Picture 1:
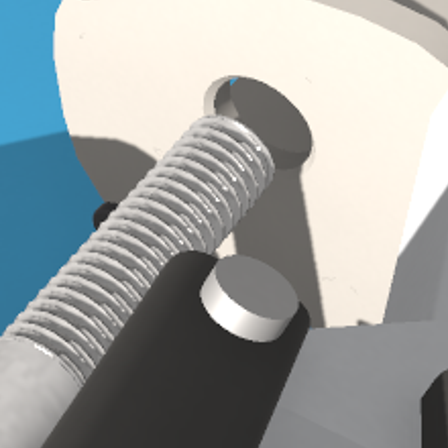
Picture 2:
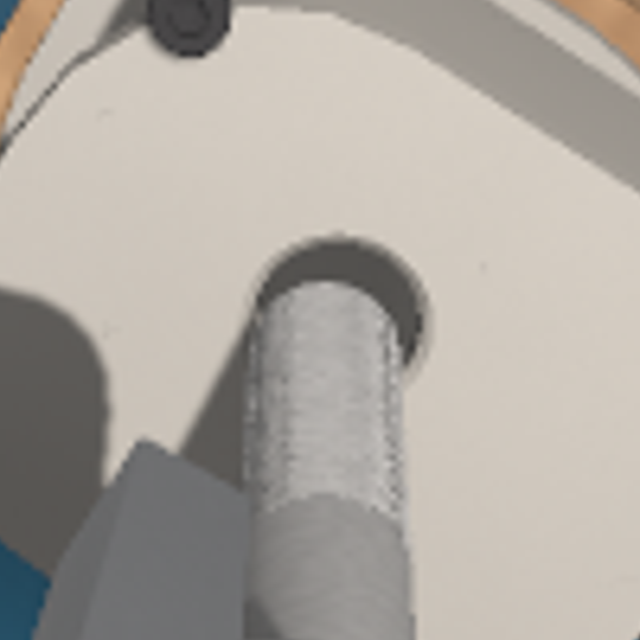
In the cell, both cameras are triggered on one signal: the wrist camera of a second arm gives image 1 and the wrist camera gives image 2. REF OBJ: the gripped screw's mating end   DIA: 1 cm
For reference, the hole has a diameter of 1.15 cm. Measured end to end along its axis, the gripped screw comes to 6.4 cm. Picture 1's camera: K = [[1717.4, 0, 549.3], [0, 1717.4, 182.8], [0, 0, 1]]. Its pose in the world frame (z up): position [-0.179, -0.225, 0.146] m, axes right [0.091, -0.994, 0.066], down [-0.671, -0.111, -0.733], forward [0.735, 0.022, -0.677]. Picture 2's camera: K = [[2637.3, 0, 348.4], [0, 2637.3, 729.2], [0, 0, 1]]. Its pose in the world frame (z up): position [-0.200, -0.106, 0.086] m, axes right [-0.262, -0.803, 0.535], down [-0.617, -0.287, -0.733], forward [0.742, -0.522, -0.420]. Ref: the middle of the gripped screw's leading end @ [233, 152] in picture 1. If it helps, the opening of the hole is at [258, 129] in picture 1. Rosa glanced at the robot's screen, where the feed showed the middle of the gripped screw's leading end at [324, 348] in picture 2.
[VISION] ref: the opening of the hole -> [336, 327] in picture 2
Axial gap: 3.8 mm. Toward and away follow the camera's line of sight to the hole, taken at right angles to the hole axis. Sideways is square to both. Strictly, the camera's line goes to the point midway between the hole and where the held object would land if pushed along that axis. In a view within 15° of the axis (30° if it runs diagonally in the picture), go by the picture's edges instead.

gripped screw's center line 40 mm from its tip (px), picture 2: [324, 631]
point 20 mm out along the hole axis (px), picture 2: [333, 445]

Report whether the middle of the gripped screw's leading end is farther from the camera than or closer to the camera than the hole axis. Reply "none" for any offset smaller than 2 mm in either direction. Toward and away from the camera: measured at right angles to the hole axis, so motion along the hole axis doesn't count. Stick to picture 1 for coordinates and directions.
none

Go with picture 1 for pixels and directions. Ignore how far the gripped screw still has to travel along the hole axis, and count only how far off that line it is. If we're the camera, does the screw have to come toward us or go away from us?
toward us

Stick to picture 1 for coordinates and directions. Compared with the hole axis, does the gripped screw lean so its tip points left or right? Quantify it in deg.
left, 0.9°
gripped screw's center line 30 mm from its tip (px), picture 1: [58, 354]
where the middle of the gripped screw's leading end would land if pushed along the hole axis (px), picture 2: [325, 327]
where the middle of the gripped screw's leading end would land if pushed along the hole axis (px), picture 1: [253, 130]

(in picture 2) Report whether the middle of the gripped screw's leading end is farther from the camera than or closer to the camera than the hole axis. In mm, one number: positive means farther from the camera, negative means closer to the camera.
0
